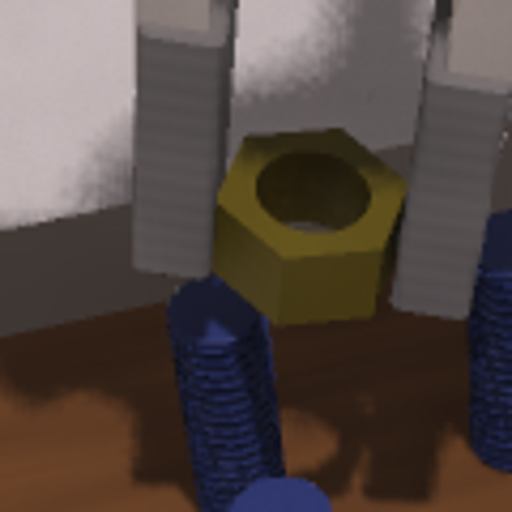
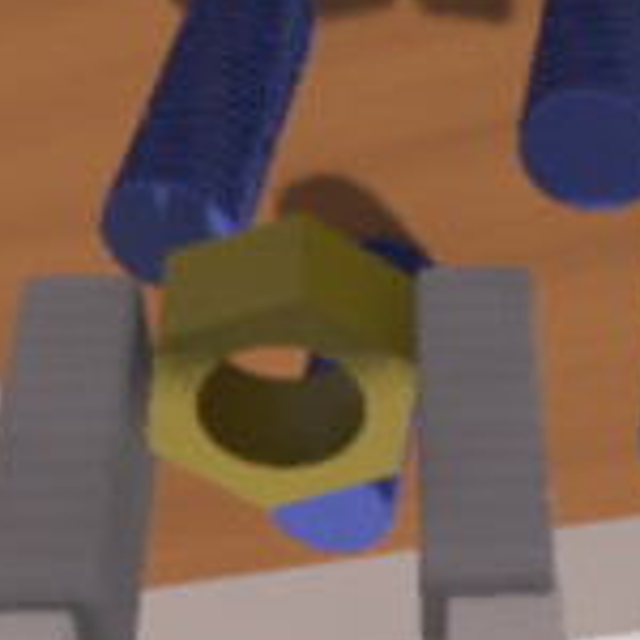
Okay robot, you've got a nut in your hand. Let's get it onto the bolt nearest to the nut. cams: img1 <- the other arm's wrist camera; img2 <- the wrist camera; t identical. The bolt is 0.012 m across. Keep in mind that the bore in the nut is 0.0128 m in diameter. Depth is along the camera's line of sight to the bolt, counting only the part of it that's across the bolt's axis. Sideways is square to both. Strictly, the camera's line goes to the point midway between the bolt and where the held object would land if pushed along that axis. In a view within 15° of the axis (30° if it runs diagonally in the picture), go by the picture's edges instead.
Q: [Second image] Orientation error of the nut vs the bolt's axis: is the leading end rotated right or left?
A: Left
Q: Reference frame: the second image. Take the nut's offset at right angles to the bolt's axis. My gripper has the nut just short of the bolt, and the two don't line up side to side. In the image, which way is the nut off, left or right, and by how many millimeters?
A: Right, 10.7 mm
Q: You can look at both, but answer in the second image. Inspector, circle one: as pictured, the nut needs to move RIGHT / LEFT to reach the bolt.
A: Left
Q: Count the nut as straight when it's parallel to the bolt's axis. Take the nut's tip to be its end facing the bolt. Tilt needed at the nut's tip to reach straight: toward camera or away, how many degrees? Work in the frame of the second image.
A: Toward, 3°
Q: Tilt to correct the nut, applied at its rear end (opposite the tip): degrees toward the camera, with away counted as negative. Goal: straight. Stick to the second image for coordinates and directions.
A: -3°
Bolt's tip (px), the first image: [215, 306]
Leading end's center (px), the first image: [305, 262]
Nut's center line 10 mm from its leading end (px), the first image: [313, 193]
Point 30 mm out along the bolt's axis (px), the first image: [184, 94]
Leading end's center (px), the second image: [286, 319]
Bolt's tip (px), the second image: [168, 241]
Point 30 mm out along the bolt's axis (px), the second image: [65, 512]
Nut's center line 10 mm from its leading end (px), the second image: [281, 407]
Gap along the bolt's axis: 0.76 cm
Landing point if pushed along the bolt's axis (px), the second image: [305, 257]
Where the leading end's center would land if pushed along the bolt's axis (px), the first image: [310, 312]
